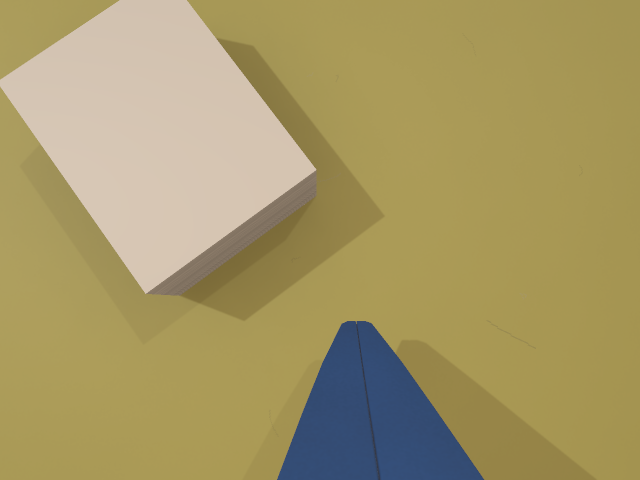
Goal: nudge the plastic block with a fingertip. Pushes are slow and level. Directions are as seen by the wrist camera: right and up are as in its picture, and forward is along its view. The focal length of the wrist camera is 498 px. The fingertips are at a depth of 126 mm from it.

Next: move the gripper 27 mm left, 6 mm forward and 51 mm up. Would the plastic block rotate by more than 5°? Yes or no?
Yes
